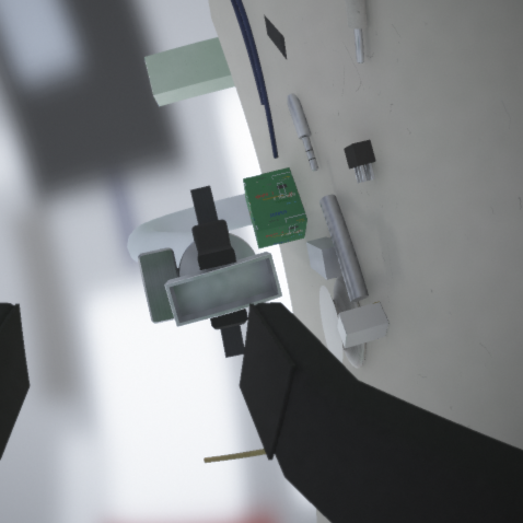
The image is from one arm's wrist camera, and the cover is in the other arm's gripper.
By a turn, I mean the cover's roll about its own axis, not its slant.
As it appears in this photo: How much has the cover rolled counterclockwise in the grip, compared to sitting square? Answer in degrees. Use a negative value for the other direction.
3.9
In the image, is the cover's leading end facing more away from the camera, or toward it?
toward
